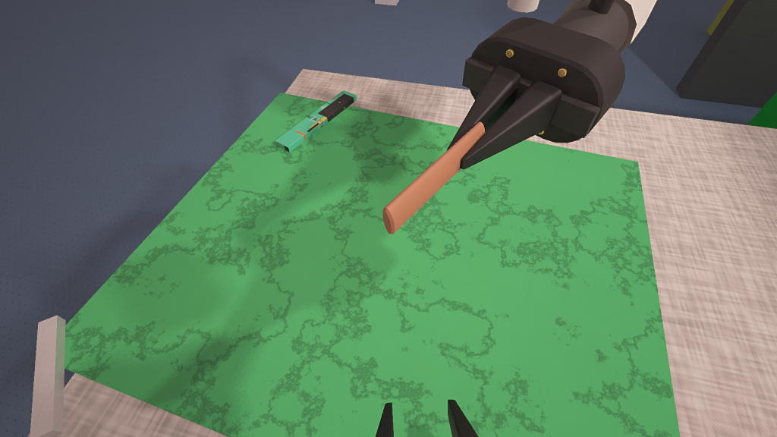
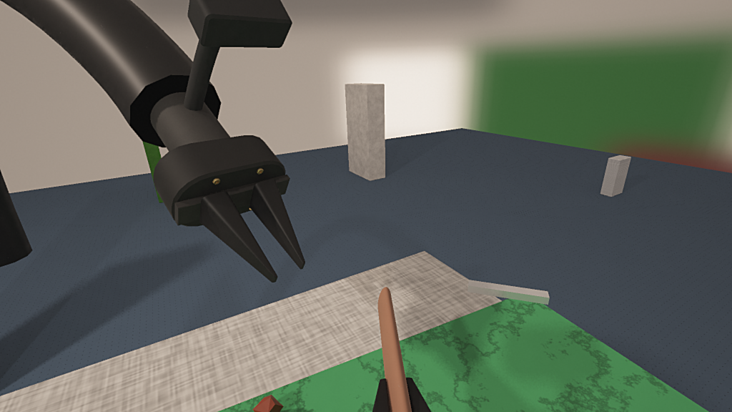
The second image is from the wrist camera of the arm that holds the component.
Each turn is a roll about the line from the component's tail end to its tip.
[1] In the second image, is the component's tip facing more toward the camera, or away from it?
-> Away
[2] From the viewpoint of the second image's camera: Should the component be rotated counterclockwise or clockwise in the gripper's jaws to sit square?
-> Counterclockwise
